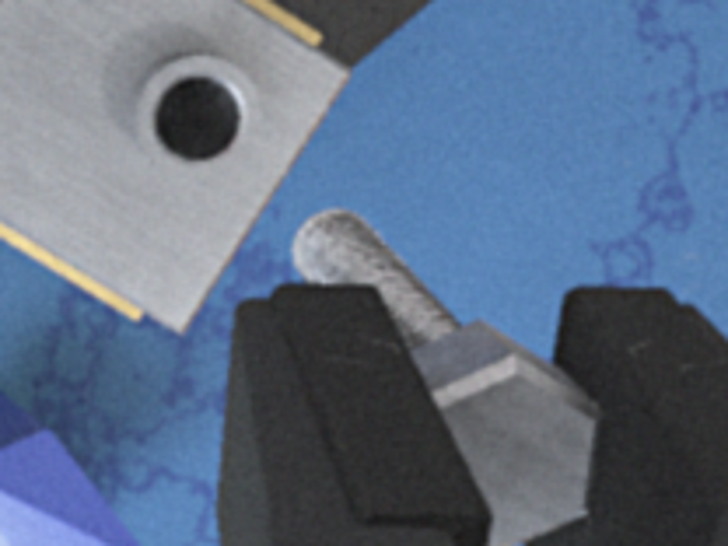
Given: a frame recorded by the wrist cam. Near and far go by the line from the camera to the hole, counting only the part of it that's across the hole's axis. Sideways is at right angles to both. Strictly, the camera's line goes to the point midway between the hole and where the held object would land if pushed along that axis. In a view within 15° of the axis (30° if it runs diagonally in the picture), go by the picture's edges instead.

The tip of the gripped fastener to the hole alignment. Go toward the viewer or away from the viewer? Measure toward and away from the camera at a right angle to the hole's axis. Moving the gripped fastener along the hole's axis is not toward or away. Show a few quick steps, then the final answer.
Tip at (333, 248), hole at (199, 119)
Gap along the axis ≈ 29.7 mm
Pushed straight in, it lands at (246, 192)
Its miss has a component of 78.1 px away from the viewer
Scale that way ≈ 8.8 px/mm
Offset = 78.1 / 8.8 = 8.9 mm
Answer: Toward

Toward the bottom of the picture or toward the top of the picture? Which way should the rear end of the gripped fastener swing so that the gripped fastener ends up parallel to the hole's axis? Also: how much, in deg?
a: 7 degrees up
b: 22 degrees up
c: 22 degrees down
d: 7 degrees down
a

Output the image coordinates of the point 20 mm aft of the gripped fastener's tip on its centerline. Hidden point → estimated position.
(393, 322)

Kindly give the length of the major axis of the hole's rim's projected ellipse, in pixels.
86

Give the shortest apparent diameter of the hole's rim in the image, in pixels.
84
